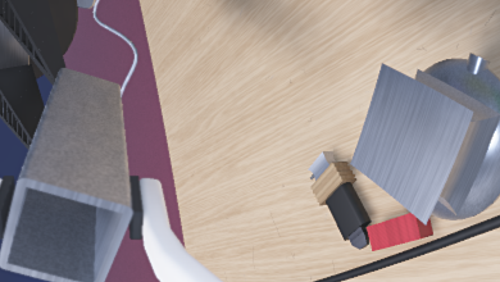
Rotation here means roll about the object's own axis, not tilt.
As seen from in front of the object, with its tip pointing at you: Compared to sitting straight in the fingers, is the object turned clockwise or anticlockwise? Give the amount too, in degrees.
18 deg anticlockwise
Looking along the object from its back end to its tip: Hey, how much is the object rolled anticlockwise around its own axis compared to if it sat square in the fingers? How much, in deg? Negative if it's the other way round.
-18
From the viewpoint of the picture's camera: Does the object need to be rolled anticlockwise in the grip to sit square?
Yes
